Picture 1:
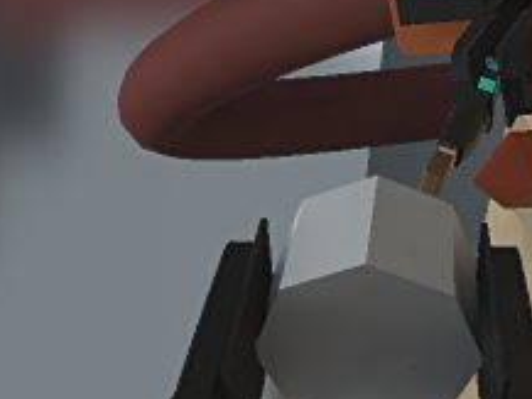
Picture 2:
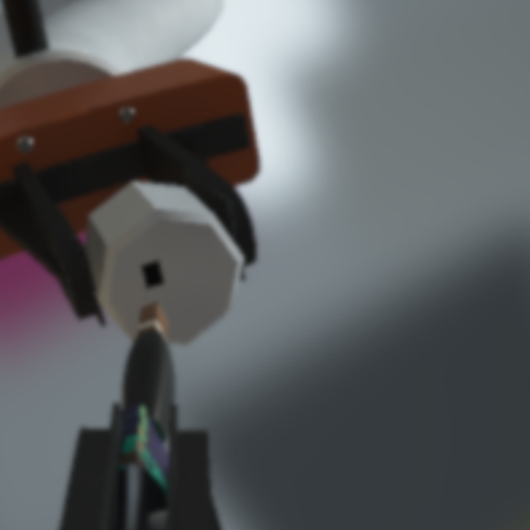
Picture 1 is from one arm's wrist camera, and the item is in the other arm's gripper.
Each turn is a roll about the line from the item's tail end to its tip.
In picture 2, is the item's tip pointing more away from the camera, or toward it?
away

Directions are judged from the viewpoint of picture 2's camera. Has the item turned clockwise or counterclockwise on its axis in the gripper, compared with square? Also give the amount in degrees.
23 degrees counterclockwise
